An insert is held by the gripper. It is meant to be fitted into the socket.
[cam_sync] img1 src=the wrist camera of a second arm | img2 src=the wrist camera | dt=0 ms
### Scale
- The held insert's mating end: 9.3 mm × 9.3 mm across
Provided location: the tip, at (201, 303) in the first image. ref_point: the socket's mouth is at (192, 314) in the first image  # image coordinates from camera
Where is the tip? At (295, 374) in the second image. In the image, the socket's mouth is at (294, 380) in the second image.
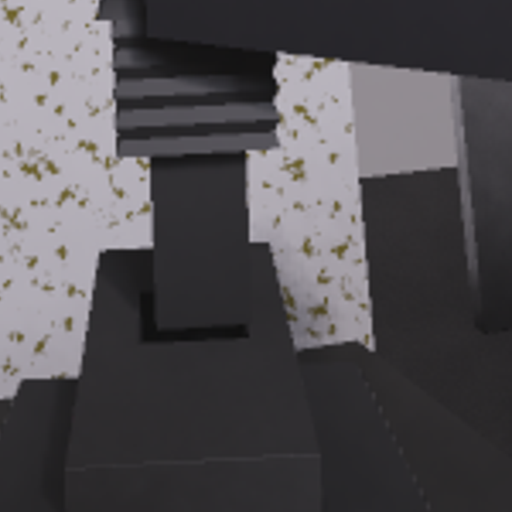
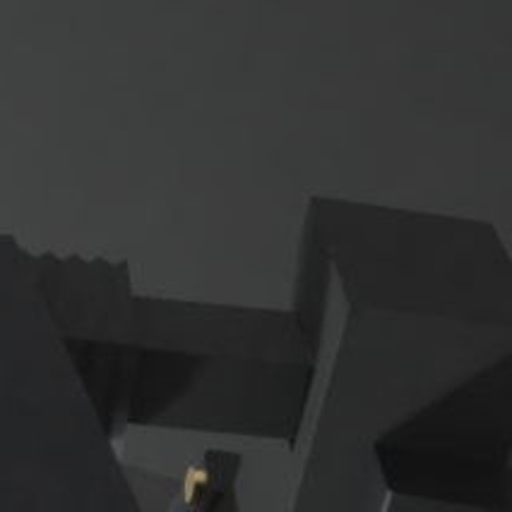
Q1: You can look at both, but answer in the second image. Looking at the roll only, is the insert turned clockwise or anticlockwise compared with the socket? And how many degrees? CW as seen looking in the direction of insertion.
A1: 1° anticlockwise
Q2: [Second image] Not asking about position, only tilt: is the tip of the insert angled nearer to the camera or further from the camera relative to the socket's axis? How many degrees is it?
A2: 2° nearer
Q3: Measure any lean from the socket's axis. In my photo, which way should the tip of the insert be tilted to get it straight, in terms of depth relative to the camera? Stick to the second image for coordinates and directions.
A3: Away from the camera
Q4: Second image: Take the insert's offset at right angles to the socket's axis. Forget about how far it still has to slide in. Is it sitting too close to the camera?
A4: Yes
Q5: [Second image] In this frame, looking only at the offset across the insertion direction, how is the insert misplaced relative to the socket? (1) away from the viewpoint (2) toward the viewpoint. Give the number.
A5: 2
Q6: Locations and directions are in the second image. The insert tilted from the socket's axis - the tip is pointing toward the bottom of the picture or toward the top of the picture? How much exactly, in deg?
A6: 2° up
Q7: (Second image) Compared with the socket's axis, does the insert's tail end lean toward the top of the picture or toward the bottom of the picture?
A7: down
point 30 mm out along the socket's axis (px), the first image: (180, 15)
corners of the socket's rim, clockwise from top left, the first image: (140, 292), (241, 287), (249, 338), (137, 344)
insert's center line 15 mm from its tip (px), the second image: (155, 361)
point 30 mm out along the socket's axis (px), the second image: (17, 341)
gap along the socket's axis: 0.3 mm
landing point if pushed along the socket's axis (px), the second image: (298, 375)
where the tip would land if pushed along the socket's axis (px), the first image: (201, 306)
